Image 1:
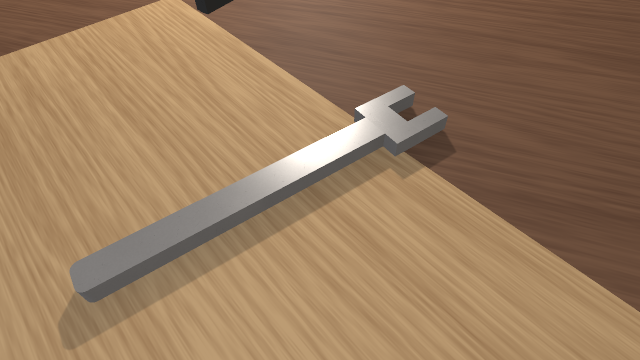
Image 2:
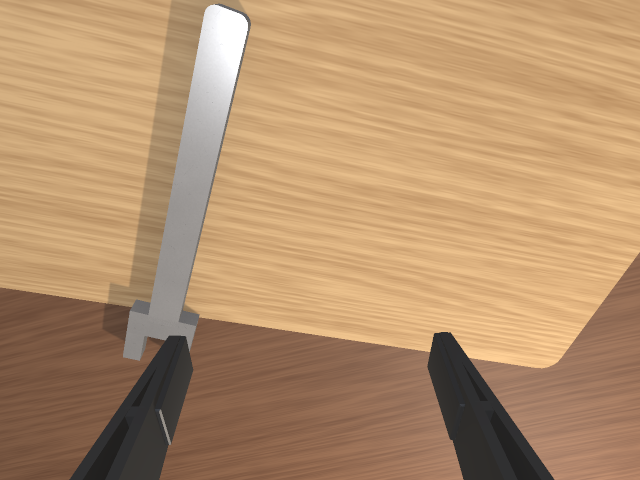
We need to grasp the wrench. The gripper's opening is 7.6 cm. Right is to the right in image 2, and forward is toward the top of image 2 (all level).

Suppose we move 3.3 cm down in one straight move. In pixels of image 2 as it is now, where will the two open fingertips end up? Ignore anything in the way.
(211, 287) and (408, 285)

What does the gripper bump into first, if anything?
Nothing
